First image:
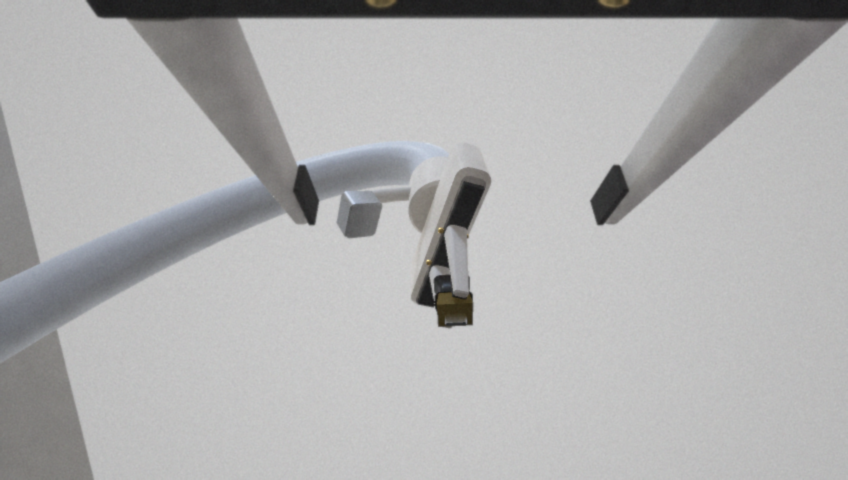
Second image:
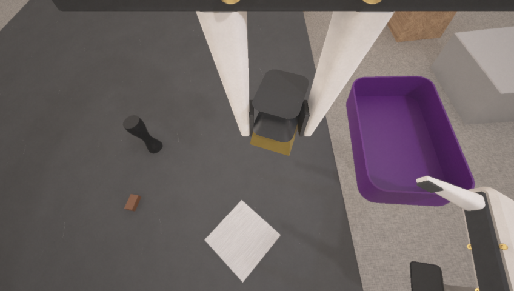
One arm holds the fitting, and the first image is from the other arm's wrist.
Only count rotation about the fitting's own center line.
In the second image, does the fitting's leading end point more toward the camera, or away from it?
away
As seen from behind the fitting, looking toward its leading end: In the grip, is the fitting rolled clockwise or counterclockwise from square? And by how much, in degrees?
20° clockwise
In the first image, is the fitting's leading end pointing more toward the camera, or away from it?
toward
